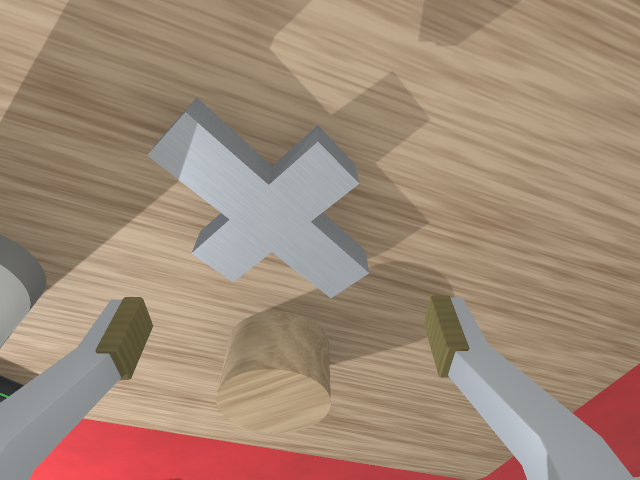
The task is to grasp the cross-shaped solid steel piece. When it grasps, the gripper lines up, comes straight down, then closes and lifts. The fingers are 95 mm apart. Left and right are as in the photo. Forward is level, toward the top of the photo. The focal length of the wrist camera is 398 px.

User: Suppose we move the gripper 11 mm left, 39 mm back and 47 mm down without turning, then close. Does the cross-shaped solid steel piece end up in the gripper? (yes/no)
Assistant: no

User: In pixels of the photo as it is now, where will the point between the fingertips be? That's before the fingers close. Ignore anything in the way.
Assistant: (274, 295)

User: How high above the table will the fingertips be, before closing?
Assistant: 15 mm
